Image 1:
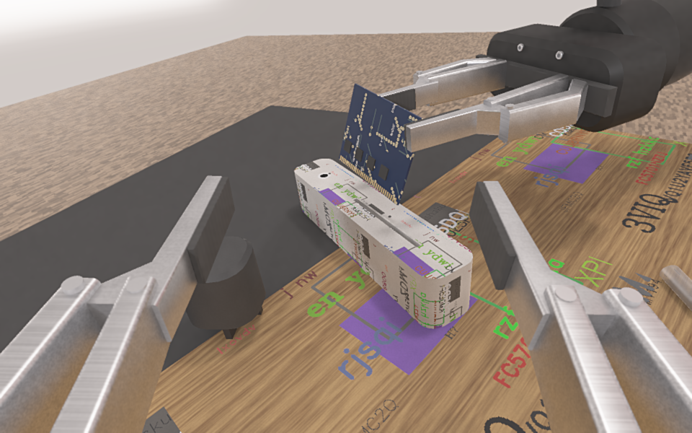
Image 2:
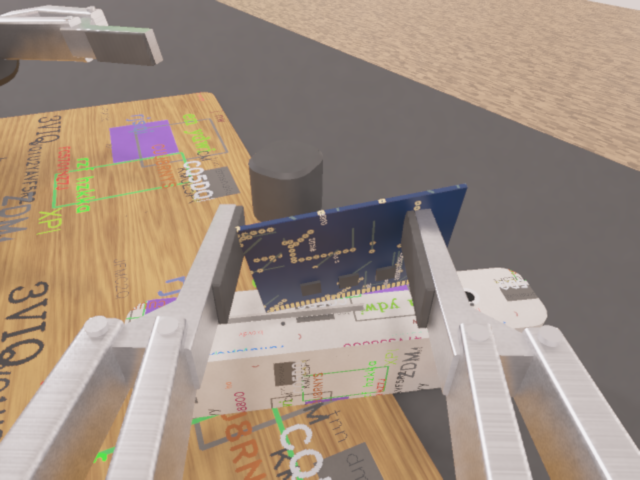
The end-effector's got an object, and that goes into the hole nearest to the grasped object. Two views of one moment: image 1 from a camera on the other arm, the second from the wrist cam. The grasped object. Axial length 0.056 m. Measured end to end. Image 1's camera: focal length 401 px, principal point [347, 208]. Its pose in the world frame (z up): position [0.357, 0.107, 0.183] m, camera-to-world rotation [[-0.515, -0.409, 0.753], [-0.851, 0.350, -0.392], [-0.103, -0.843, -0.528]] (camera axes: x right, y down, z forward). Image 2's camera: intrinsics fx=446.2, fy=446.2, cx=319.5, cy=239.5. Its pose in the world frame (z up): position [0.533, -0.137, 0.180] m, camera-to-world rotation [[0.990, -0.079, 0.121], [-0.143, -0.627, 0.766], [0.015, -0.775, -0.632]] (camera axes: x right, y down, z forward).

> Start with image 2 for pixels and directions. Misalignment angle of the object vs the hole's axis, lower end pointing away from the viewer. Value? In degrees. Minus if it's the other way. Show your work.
If it were straight, the object would be seen about 44° from end-on
It's seen about 27° from end-on
Its tail end leans 44 - 27 = 17° toward the viewer, so its lower end points away from the viewer
Answer: 17
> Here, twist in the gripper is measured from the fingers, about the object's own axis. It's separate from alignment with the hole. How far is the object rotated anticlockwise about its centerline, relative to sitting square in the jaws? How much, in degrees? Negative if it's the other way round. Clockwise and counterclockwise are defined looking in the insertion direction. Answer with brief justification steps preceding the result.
Across its lower end, its midline runs from [269, 310] to [433, 277]
Square in the fingers, that would run from [268, 294] to [437, 293]
So it's rolled about 12° anticlockwise
Answer: 12
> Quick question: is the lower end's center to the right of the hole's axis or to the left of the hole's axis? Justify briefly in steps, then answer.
Lower end at [352, 294], hole at [282, 314]
Gap along the axis ≈ 15.1 mm
Pushed straight in, it lands at [349, 319]
Its miss has a component of 67.7 px to the right
Scale that way ≈ 2.4 px/mm
Offset = 67.7 / 2.4 = 28.2 mm
Answer: right
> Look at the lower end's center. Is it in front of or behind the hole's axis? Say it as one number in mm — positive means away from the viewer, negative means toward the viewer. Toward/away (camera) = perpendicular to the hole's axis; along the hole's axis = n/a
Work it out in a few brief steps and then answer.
Image 2: lower end at [352, 294], hole at [282, 314]
Image 1: lower end at [366, 180], hole at [383, 219]
Let g be the gap along the axis, d the offset away from image 2's camera, and s the offset to the right in image 2
s ≈ 28.2 mm
In image 2 it looks 6.0 mm out along the axis: 0.66 g + 0.75 d - 0.08 s = 6.0
In image 1 it looks 27.3 mm out along the axis: 0.83 g - 0.23 d + 0.51 s = 27.3
Solving: g = 15.0 mm, d = -2.2 mm
Answer: -2.2
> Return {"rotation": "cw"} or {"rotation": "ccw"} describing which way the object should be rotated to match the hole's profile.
{"rotation": "cw"}
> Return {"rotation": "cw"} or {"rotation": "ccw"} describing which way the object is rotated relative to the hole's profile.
{"rotation": "ccw"}
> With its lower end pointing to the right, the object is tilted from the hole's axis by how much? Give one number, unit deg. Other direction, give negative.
4
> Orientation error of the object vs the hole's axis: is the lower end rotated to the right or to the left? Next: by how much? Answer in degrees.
4° right
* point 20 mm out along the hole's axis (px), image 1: [381, 192]
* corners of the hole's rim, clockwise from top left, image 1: [353, 199], [356, 197], [420, 244], [416, 246]
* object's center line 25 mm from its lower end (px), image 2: [352, 261]
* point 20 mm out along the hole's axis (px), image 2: [280, 280]
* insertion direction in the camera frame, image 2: [-0.02, 0.78, 0.63]
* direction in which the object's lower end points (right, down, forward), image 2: [0.06, 0.55, 0.83]
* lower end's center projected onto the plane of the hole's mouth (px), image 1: [367, 199]
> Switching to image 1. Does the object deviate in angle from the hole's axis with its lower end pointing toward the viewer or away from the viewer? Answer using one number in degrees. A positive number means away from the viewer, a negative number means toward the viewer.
-3
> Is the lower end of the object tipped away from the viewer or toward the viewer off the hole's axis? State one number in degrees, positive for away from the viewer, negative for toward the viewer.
-3
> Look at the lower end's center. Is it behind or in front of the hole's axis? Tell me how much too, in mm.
26.7 mm behind
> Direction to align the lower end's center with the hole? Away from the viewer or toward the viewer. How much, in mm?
26.7 mm toward
